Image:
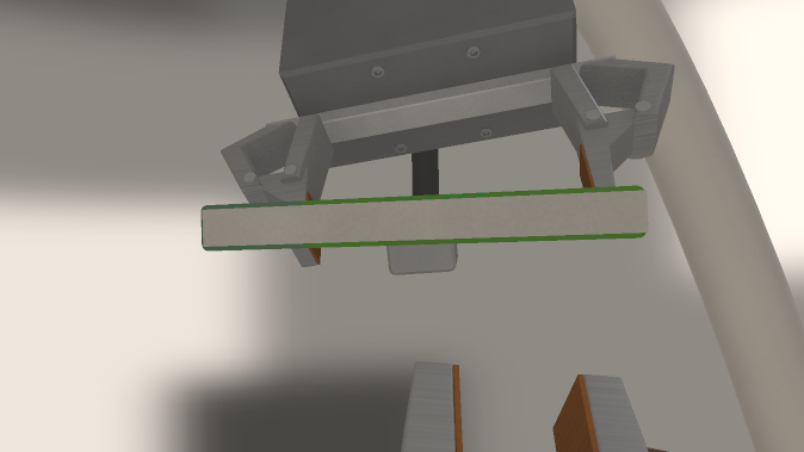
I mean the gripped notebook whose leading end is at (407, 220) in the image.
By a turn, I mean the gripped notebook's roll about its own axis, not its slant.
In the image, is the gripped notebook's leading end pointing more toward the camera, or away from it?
toward
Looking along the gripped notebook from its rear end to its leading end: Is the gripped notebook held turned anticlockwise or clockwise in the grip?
anticlockwise
